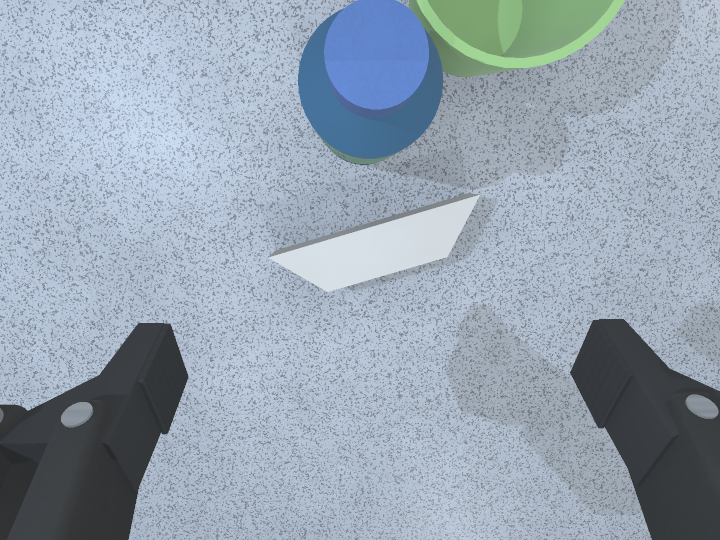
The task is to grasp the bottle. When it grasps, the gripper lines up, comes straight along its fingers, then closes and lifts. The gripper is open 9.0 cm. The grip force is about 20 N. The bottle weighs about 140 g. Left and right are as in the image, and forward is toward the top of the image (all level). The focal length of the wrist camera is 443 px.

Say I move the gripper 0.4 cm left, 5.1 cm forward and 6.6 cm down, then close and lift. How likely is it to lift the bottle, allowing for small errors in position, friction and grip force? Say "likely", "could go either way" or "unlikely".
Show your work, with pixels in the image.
Open fingertips: (229, 140) and (488, 140)
Their height above the table: 8.6 cm
Way in: clear.
The fingers overlap it by 0.8 cm from their tips.
They meet a corner or a slope.
That's too steep for friction to hold.
Answer: unlikely

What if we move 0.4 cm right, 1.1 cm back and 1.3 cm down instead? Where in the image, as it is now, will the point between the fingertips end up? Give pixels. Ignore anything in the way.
(392, 372)

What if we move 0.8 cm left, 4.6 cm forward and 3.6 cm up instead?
(345, 111)
